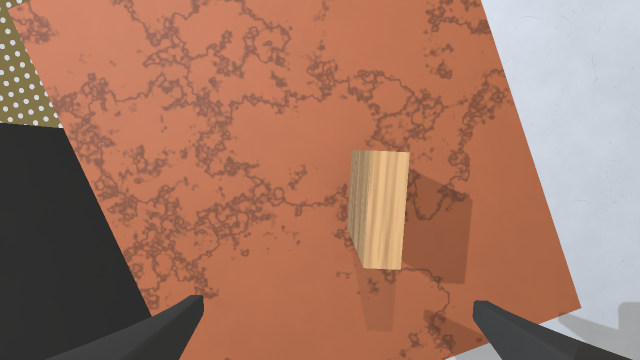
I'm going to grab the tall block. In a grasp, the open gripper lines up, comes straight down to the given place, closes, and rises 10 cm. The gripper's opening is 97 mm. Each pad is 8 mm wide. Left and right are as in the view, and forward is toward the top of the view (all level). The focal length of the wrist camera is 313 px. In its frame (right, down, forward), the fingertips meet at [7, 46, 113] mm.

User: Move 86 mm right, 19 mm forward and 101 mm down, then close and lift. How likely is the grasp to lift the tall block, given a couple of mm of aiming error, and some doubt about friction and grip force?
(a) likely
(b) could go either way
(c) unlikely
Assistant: c

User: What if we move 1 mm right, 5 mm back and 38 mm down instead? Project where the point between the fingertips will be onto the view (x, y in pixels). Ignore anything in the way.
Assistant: [336, 277]

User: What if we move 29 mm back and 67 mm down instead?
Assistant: [330, 297]
